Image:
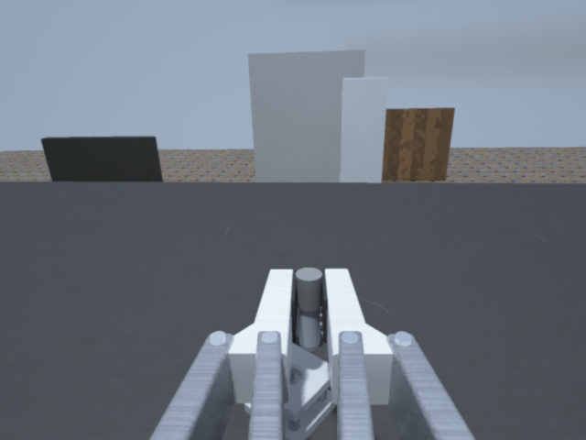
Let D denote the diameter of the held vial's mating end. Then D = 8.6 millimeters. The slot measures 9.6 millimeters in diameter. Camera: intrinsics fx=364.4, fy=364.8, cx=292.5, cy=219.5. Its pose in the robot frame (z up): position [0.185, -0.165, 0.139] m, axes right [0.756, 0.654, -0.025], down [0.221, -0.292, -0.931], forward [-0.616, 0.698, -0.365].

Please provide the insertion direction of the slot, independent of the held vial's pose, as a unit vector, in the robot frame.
[0.00, 0.00, -1.00]
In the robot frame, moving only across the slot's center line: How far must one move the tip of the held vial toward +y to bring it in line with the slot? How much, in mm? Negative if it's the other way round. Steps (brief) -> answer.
Move to the right ≈ -8.4 mm, along [0.76, 0.65, 0.00]
Move away from the viewer ≈ -2.9 mm, along [-0.65, 0.76, 0.00]
y: -8.4 × 0.65 + -2.9 × 0.76 = -7.7 mm
Final answer: -7.7
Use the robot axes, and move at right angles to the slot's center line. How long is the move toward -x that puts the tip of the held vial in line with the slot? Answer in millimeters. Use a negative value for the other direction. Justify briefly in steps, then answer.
Move to the right ≈ -8.4 mm, along [0.76, 0.65, 0.00]
Move away from the viewer ≈ -2.9 mm, along [-0.65, 0.76, 0.00]
x: -8.4 × 0.76 + -2.9 × -0.65 = -4.5 mm
Final answer: 4.5
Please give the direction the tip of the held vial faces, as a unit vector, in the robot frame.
[0.00, 0.00, -1.00]
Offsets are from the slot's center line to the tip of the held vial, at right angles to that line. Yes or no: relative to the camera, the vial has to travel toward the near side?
Yes
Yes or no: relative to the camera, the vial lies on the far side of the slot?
Yes
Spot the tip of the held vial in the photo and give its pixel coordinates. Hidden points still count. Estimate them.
x=309, y=348
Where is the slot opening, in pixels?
x=290, y=374
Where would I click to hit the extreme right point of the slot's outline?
x=301, y=373
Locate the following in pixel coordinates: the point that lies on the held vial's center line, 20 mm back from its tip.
x=309, y=308
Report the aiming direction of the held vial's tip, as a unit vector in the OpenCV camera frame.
[0.03, 0.93, 0.36]
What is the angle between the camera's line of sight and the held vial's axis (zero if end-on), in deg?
49
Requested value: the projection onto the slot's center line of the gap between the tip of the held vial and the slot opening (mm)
10.9
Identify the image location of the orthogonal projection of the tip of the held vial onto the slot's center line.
x=290, y=353
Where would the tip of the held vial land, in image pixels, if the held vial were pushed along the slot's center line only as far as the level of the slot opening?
x=309, y=368
